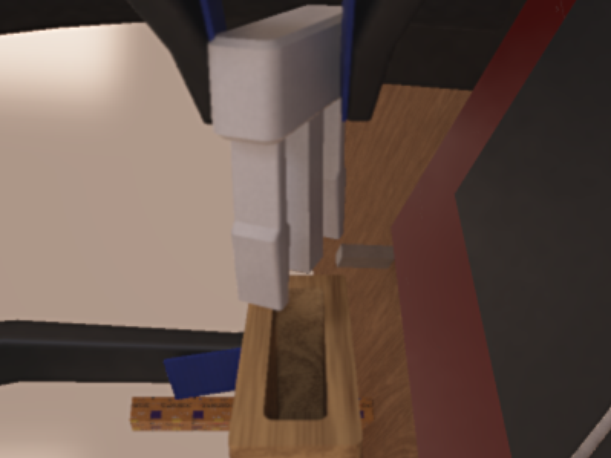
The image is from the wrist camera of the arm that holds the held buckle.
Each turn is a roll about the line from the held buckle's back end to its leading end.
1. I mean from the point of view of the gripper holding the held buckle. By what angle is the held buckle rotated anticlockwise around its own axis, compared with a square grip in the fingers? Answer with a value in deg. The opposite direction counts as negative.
-23
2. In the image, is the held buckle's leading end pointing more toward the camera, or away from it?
away
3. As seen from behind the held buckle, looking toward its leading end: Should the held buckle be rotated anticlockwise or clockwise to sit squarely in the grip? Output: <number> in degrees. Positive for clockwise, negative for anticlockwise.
-23
